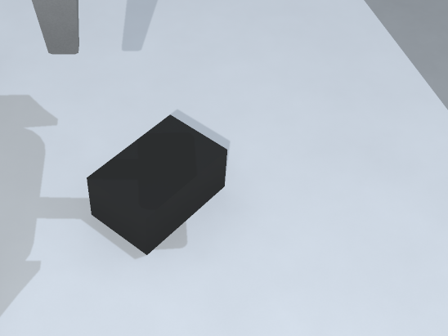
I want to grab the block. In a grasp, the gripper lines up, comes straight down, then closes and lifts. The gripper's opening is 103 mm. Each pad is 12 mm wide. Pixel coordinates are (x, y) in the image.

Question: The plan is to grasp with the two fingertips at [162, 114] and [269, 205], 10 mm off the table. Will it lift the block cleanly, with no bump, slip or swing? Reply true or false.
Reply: false
